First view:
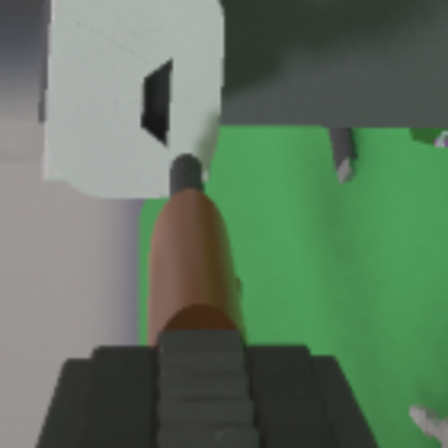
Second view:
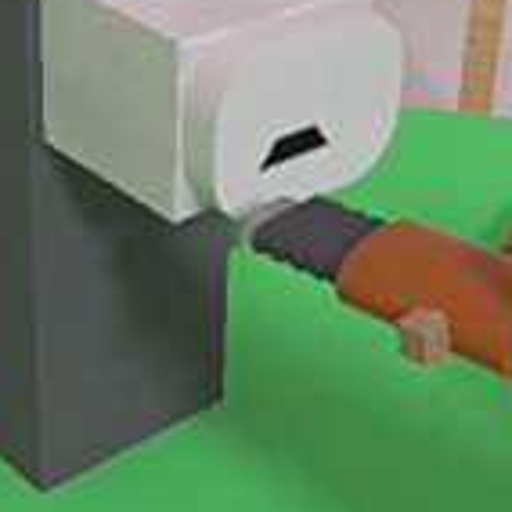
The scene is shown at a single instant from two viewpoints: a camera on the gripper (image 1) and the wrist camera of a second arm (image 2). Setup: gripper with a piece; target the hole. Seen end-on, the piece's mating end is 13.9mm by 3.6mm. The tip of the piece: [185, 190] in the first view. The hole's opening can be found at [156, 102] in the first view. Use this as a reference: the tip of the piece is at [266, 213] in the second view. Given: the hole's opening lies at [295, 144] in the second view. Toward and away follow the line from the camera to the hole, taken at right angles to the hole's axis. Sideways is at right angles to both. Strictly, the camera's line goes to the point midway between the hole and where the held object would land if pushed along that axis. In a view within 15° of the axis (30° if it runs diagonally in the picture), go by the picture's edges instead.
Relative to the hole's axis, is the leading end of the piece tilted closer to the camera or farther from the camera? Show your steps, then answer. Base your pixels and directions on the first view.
If it were straight, the piece would be seen about 25° from end-on
It's seen about 22° from end-on
Its rear end leans 25 - 22 = 3° closer to the camera, so its leading end points farther from the camera
So: Farther
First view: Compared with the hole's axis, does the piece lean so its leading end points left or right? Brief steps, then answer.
Leading end at [185, 190]
50 mm back along its center line: [197, 364]
If it were straight, that would be at [244, 377]
The difference has a component of 40.3 px left
At about 8.69 px/mm, that's 40.3 / 8.69 = 4.6 mm
Its rear end leans asin(4.6 / 50) = 5° that way, so its leading end points right
So: Right
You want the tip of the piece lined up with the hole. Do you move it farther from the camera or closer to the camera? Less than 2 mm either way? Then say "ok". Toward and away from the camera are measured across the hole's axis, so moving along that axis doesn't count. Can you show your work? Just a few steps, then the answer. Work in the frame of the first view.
The first view: leading end at [185, 190], hole at [156, 102]
The second view: leading end at [266, 213], hole at [295, 144]
Let g be the gap along the axis, d the offset away from the first view's camera, and s the offset to the right in the first view
s ≈ 0.4 mm
In the first view it looks 16.0 mm out along the axis: 0.33 g + 0.94 d = 16.0
In the second view it looks 1.2 mm out along the axis: 0.78 g - 0.35 d + 0.52 s = 1.2
Solving: g = 7.7 mm, d = 14.3 mm
So: Closer
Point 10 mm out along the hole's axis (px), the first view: [161, 121]
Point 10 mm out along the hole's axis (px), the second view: [336, 166]
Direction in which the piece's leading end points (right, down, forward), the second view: [-0.74, -0.26, 0.62]
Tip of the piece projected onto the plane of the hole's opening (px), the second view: [235, 195]
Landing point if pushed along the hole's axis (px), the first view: [179, 172]
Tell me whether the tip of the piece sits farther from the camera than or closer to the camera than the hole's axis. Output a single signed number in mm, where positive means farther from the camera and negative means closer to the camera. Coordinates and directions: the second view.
-7.3
